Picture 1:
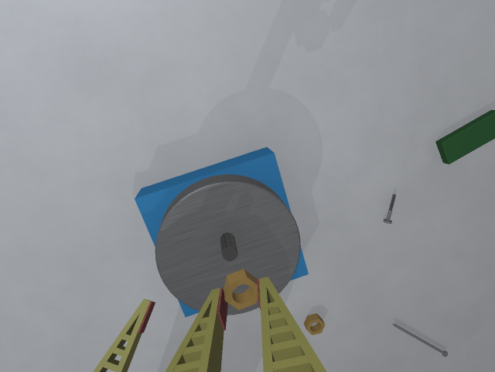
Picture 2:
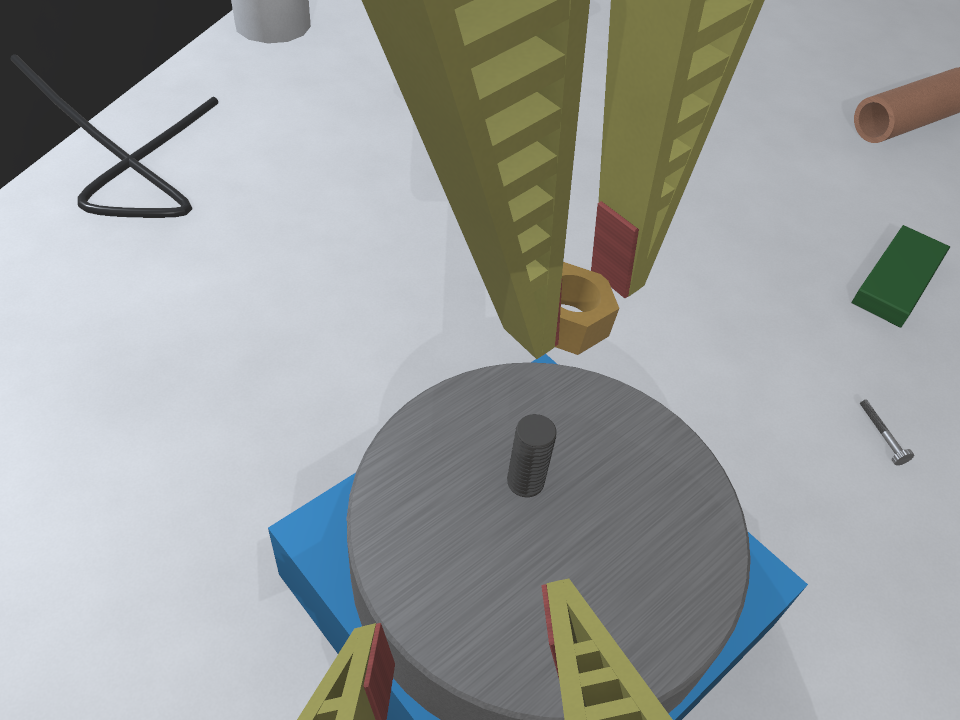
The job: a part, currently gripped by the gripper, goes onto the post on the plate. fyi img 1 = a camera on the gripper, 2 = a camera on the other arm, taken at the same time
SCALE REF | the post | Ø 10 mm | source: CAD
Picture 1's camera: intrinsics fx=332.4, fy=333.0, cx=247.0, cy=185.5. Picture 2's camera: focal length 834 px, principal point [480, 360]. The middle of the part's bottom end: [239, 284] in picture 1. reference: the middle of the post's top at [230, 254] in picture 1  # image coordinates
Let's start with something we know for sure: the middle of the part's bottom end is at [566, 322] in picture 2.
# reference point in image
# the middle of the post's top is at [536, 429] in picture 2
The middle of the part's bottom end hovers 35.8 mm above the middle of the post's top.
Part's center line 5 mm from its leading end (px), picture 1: [241, 289]
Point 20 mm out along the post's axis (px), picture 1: [233, 270]
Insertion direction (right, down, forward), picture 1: [-0.13, -0.26, 0.96]
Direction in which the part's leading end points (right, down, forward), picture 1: [-0.20, -0.27, 0.94]
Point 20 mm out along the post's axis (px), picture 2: [548, 376]
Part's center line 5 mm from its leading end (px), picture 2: [571, 305]
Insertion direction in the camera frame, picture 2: [-0.07, 0.65, 0.76]
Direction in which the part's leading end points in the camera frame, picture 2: [-0.14, 0.66, 0.74]
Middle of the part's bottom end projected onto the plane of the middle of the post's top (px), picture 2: [543, 425]
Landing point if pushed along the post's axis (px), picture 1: [233, 253]

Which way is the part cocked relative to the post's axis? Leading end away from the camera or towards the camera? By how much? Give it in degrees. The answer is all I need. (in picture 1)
Towards, 1°

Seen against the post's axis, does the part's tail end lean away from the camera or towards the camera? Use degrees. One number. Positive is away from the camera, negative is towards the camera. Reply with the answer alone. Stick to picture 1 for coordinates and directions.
+1

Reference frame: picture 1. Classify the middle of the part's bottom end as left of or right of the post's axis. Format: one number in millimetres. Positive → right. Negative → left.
+2.1

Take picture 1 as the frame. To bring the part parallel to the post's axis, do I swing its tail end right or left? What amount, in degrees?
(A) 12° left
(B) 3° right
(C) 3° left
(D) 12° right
C

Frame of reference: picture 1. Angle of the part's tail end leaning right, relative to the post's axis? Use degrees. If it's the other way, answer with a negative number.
+3
